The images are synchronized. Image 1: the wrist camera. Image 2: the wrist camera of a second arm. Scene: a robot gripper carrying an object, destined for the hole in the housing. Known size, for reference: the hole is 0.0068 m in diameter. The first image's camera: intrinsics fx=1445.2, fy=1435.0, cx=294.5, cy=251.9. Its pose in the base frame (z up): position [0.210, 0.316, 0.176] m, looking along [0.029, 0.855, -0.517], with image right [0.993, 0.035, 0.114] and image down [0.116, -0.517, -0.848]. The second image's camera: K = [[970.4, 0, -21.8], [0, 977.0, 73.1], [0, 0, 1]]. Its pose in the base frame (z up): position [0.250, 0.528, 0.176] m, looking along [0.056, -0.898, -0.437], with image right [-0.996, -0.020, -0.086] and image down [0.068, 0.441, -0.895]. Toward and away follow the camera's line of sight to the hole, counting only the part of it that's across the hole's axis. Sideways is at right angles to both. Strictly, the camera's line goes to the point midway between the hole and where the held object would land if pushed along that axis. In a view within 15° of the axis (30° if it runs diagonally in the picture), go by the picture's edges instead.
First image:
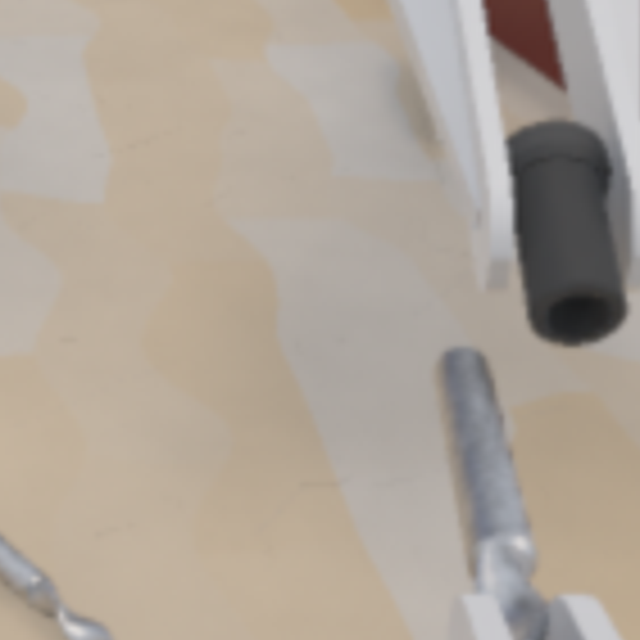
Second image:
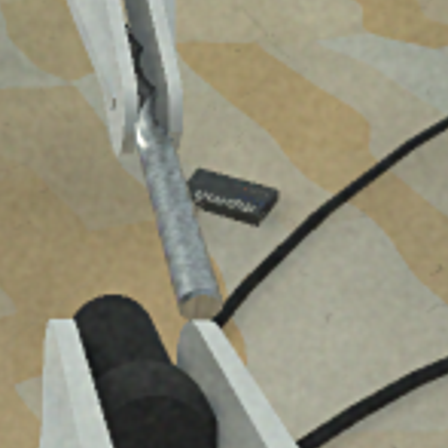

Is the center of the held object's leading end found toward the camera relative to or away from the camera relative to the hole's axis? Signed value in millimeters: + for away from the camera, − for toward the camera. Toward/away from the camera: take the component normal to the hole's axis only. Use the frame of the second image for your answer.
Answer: 6
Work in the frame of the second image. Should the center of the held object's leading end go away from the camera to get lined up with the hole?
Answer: No
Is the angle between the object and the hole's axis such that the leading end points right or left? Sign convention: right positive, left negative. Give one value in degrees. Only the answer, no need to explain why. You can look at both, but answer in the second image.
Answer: -10
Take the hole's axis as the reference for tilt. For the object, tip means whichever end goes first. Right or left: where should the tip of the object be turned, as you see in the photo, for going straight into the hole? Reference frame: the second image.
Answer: right
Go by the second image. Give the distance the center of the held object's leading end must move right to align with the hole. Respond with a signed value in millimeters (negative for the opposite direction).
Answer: -11
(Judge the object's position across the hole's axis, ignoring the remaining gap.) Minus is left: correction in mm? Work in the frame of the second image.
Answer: -11 mm
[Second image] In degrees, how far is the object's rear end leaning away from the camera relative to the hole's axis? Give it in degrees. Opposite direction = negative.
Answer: -19
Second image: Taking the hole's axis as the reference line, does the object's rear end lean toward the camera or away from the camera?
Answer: Toward
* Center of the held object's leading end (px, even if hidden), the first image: x=461, y=369
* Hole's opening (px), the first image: x=578, y=317
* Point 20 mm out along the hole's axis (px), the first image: x=610, y=481
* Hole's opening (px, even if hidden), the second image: x=110, y=333
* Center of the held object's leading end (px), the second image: x=201, y=308
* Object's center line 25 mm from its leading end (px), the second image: x=165, y=182
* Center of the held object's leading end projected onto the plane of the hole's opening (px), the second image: x=216, y=332
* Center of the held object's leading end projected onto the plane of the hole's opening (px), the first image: x=455, y=316
